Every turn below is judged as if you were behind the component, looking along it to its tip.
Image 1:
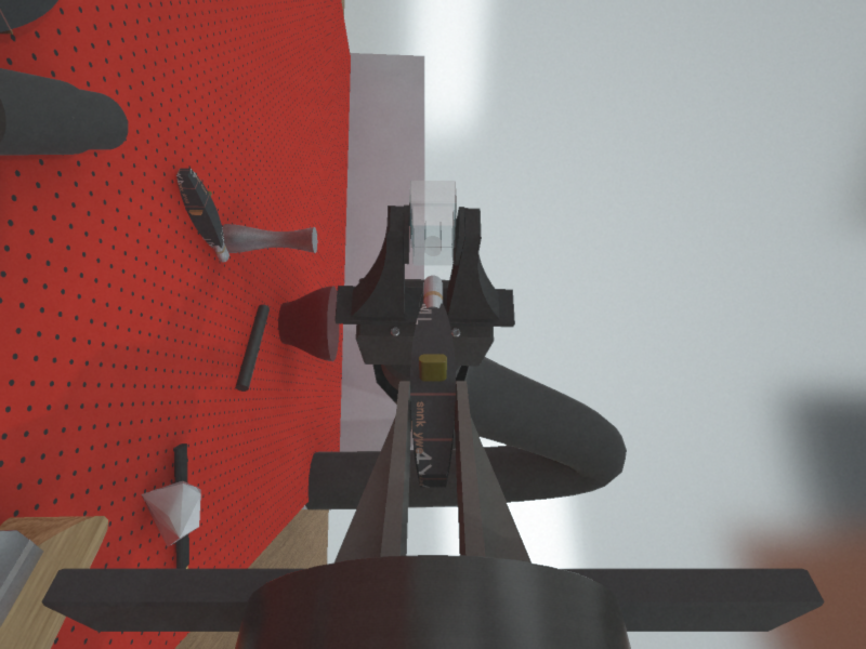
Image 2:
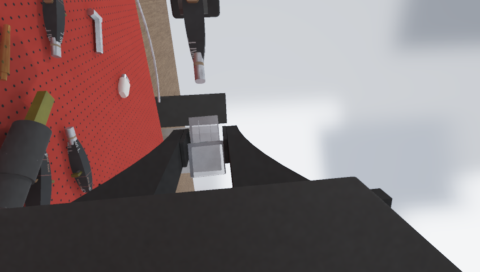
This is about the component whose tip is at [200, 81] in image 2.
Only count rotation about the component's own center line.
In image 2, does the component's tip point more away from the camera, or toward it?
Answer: Toward

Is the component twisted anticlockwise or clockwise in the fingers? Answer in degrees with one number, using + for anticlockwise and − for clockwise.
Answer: 0.0

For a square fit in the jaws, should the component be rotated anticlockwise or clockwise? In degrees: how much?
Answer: 0.0 degrees
